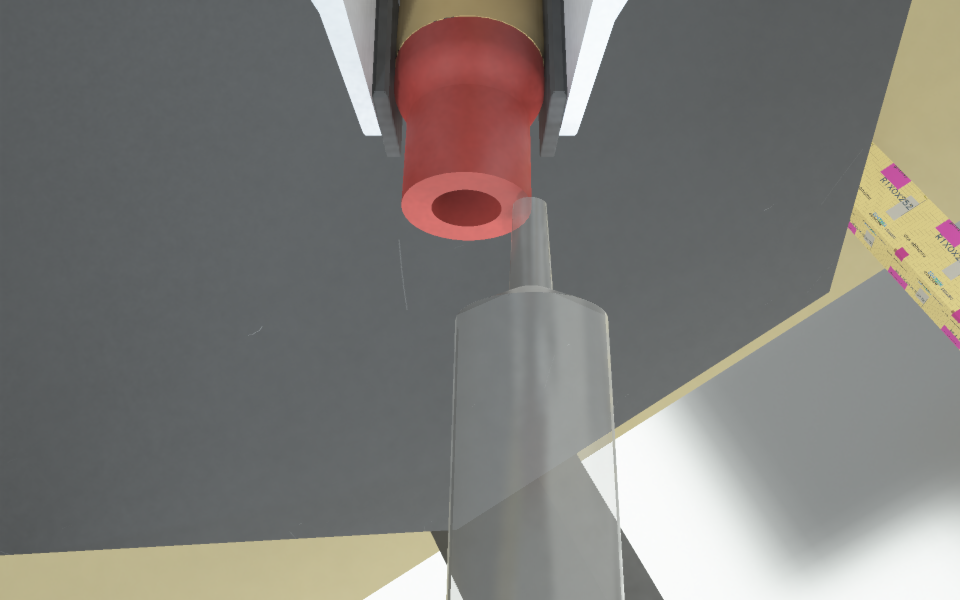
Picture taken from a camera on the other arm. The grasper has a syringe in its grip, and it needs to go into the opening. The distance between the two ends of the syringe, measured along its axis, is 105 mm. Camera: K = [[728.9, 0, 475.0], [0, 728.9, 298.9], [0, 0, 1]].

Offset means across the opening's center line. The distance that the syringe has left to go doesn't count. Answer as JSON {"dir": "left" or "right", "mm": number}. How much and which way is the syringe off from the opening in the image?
{"dir": "right", "mm": 6.6}
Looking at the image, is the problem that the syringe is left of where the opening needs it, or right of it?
It's right of it.
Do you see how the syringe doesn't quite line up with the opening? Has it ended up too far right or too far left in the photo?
It's ended up too far right.
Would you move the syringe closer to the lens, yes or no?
No
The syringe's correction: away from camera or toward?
Away from the camera.
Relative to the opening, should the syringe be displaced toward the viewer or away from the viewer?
Away from the viewer
